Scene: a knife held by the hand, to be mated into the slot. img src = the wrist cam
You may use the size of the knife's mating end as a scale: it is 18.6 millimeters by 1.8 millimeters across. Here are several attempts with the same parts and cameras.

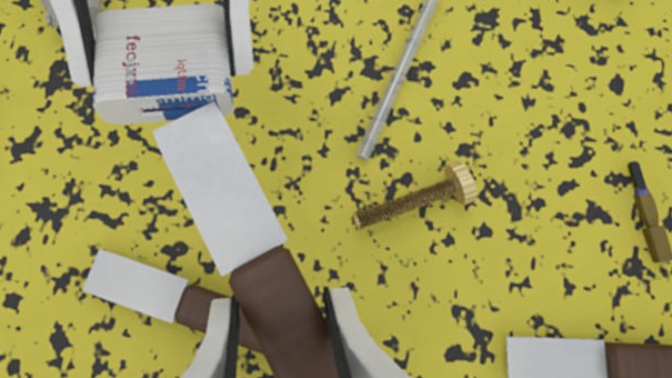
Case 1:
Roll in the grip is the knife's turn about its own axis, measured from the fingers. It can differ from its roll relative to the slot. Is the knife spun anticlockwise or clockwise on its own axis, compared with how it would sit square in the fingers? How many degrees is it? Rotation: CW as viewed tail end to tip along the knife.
clockwise, 1°
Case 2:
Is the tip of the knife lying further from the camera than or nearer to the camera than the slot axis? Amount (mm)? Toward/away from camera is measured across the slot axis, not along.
nearer, 4.6 mm
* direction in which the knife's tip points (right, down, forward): [-0.47, -0.85, 0.22]
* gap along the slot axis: 3.7 mm

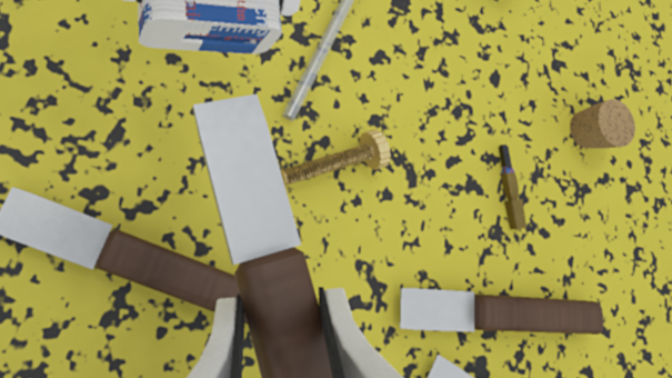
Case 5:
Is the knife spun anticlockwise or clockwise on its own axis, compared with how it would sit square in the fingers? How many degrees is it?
clockwise, 22°
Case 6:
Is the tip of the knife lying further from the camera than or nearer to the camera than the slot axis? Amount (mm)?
further, 2.5 mm
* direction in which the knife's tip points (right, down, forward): [-0.28, -0.94, 0.21]
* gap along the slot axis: 15.8 mm

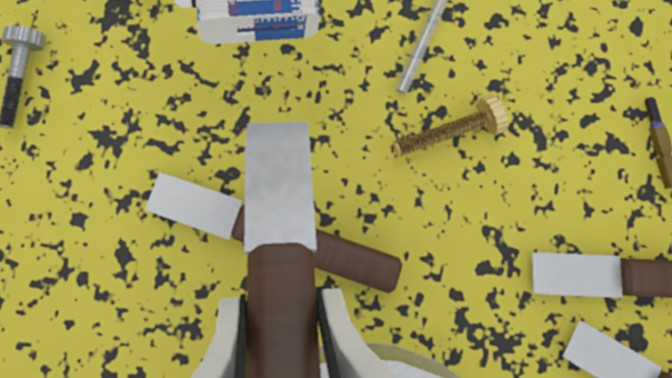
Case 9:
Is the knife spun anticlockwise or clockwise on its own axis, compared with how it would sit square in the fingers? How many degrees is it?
0°
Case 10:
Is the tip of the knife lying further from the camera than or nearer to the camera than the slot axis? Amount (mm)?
further, 6.2 mm
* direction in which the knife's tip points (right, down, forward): [-0.04, -0.79, 0.62]
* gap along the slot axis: 27.6 mm

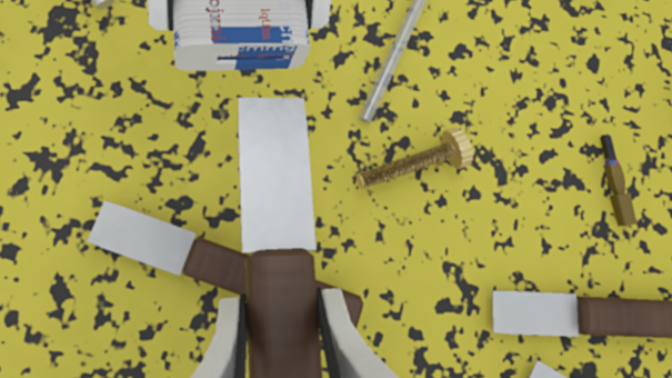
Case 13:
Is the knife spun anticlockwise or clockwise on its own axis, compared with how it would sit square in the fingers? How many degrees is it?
clockwise, 9°
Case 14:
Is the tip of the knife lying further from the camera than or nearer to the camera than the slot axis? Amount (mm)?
further, 3.2 mm
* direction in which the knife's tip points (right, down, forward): [-0.06, -0.94, 0.35]
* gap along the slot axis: 10.7 mm

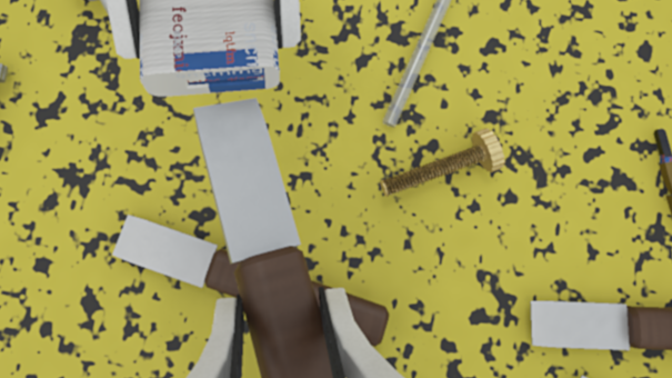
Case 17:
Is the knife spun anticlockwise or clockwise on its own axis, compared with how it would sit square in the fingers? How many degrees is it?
clockwise, 19°
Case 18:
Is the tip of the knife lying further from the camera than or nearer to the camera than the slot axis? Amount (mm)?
further, 2.5 mm
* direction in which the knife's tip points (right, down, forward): [-0.28, -0.91, 0.29]
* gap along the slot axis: 5.1 mm

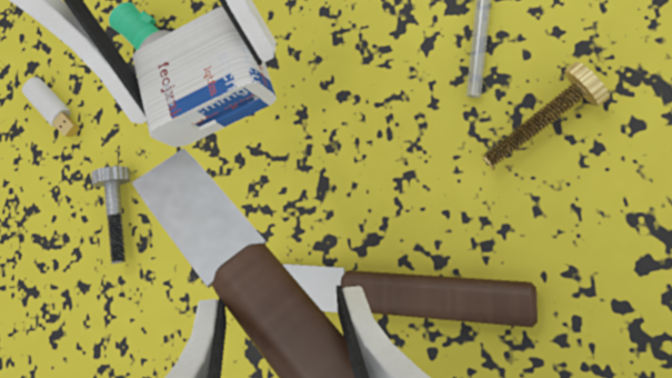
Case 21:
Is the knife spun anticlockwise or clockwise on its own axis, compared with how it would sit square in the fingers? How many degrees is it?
anticlockwise, 8°
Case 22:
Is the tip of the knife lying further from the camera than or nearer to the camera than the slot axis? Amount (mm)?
further, 12.1 mm
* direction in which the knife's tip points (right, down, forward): [-0.61, -0.56, 0.56]
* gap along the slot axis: 5.3 mm

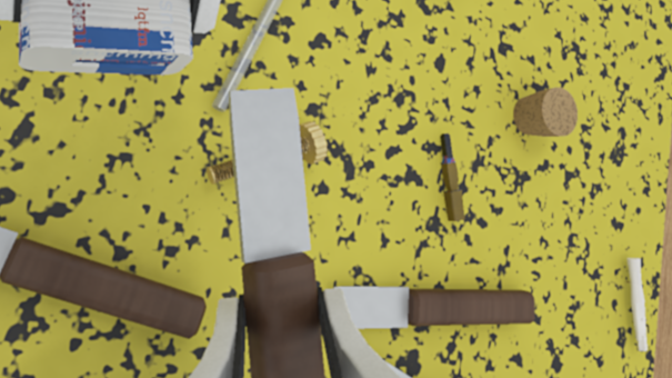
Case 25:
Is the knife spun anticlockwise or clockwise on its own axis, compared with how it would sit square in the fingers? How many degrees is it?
clockwise, 28°
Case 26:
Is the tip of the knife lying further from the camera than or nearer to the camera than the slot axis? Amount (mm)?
further, 10.7 mm
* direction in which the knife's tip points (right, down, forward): [-0.09, -0.99, 0.06]
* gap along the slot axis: 5.1 mm

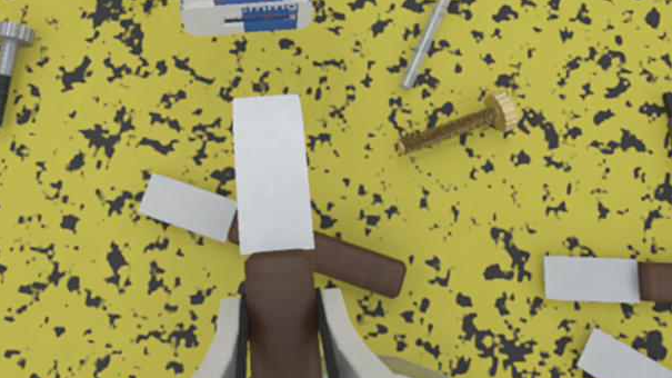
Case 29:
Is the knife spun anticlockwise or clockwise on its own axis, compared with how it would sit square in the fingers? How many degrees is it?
0°
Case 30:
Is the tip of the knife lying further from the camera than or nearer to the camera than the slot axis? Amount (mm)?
0.0 mm
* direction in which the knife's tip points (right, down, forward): [-0.09, -0.95, 0.31]
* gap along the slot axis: 22.8 mm
